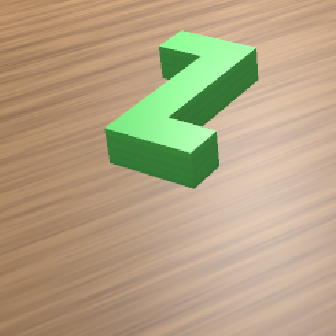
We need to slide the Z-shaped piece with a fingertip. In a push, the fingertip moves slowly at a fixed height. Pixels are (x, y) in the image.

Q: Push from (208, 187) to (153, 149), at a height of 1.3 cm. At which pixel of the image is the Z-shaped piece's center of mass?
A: (187, 102)

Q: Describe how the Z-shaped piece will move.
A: It slides, and turns clockwise by about 20° (seen from above).
